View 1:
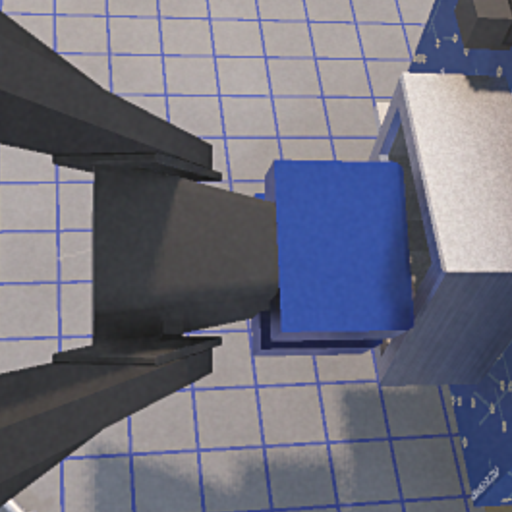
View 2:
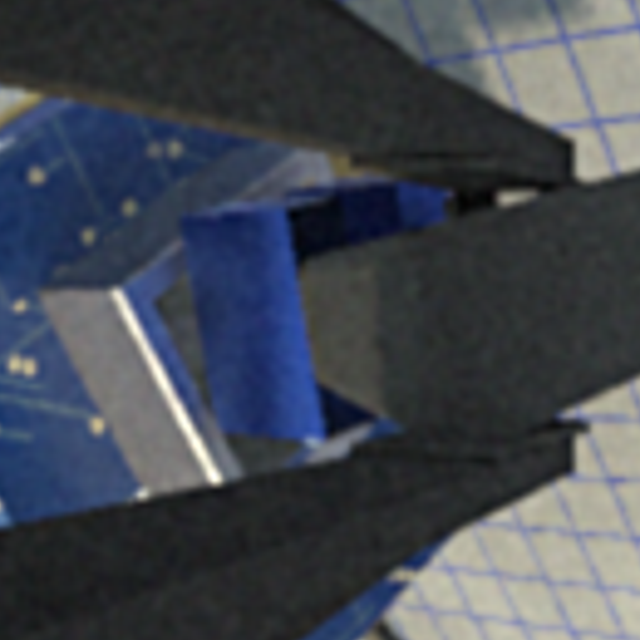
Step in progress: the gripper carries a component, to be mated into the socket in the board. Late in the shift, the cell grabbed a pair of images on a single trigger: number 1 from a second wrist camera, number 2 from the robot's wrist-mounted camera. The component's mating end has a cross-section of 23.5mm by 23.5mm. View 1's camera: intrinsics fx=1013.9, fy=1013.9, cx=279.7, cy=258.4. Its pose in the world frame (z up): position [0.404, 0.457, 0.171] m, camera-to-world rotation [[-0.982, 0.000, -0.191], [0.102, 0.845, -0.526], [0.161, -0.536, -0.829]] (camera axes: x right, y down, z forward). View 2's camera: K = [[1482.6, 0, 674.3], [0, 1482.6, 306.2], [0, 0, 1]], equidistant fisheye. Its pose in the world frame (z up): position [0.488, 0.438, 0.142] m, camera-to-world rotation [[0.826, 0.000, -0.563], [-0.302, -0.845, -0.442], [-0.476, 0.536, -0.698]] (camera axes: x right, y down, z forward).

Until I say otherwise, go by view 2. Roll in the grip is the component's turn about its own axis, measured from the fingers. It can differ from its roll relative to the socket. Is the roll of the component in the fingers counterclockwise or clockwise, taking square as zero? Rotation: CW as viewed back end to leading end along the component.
counterclockwise
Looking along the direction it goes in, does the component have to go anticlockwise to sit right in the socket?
Yes
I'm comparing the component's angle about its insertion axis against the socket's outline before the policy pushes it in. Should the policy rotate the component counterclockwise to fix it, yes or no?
Yes.
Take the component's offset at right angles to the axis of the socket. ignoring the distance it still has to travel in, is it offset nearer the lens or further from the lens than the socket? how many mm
nearer the lens, 3 mm
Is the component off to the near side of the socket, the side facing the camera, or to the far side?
near
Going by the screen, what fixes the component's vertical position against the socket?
Bring it lower
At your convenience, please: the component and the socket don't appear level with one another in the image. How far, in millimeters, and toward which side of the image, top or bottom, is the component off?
Toward the top, 4 mm
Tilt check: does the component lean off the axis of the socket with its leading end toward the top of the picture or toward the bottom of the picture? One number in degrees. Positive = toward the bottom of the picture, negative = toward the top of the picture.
0
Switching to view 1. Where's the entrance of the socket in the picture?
(389, 234)
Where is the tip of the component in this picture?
(385, 263)
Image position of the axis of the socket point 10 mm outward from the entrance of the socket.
(324, 234)
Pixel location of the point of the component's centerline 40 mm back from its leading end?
(109, 264)
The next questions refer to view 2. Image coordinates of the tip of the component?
(273, 300)
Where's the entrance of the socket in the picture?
(284, 338)
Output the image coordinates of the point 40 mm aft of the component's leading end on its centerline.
(549, 299)
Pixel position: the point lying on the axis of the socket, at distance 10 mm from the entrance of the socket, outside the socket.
(343, 339)
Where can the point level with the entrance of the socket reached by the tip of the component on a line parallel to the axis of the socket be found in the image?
(264, 300)
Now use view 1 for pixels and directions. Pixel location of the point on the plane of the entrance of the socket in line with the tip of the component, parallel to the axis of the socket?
(395, 263)
